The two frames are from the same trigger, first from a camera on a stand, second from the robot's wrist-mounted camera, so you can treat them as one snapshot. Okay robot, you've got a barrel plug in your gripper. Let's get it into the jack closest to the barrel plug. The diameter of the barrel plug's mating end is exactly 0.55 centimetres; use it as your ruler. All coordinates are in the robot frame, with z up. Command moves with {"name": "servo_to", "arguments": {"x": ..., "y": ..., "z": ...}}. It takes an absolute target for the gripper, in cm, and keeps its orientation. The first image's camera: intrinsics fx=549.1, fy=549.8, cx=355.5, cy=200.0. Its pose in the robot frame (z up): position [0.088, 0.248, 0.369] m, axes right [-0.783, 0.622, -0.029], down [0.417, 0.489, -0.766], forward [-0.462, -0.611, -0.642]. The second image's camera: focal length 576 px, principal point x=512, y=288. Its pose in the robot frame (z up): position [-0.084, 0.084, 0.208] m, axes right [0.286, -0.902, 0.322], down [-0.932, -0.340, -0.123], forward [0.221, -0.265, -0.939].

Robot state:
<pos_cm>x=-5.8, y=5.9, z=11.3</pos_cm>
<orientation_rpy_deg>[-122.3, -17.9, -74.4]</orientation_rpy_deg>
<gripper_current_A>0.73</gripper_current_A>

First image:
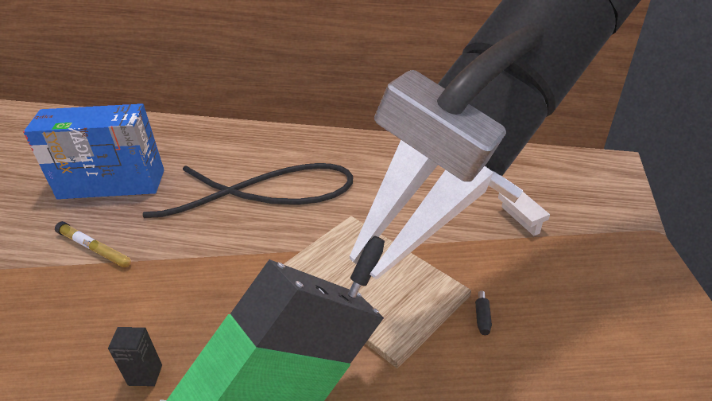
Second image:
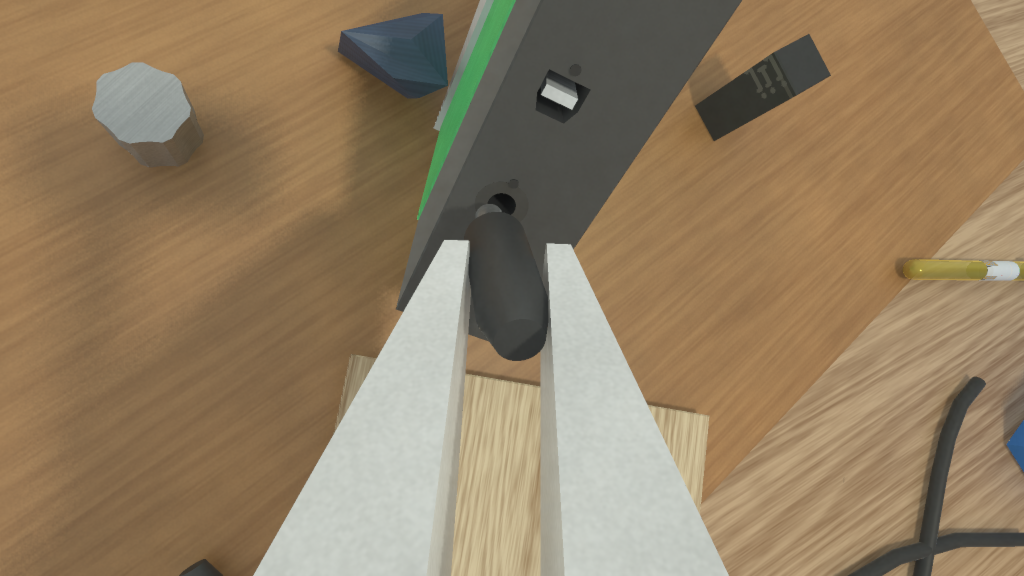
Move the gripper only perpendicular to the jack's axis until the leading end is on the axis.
{"name": "servo_to", "arguments": {"x": -5.7, "y": 5.7, "z": 11.4}}

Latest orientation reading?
[-122.3, -17.9, -74.4]
